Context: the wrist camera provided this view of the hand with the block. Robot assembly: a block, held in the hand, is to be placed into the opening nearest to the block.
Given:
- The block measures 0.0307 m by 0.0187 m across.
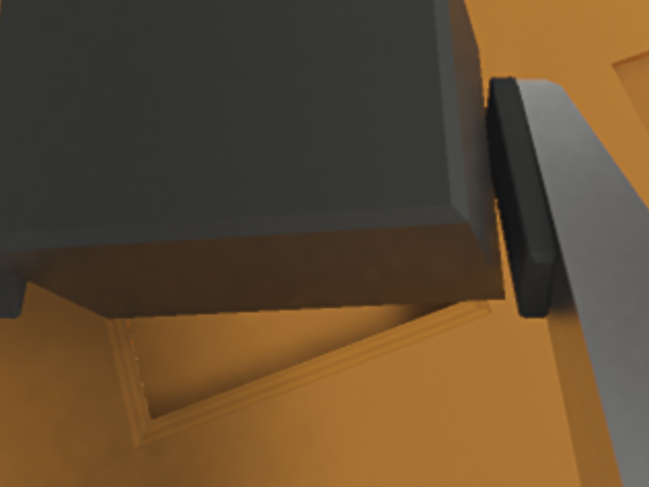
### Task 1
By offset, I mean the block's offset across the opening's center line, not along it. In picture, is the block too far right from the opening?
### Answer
Yes
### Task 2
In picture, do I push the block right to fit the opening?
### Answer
No
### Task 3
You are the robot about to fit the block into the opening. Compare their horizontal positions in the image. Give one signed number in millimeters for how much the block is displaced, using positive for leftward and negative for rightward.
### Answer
-2 mm
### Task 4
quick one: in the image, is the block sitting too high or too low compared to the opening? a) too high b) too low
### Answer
b
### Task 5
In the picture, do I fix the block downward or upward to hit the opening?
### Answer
Fix it upward in the picture.
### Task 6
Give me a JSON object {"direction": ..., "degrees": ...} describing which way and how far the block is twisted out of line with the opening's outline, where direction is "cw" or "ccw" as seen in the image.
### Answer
{"direction": "cw", "degrees": 18.7}
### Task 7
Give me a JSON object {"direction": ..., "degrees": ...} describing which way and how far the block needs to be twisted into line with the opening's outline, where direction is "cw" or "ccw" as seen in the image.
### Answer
{"direction": "ccw", "degrees": 18.7}
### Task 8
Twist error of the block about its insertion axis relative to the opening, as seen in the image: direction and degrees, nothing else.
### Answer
clockwise 18.7°
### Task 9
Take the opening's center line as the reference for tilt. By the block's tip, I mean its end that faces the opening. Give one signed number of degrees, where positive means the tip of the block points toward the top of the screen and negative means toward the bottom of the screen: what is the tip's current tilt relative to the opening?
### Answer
3.5
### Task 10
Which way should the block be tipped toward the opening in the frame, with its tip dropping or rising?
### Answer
dropping
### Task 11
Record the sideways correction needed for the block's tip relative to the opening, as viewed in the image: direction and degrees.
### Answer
Left, 13.1°
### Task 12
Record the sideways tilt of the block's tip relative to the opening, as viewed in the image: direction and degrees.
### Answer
Right, 13.1°
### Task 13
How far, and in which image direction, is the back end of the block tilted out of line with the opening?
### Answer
13.1° to the left
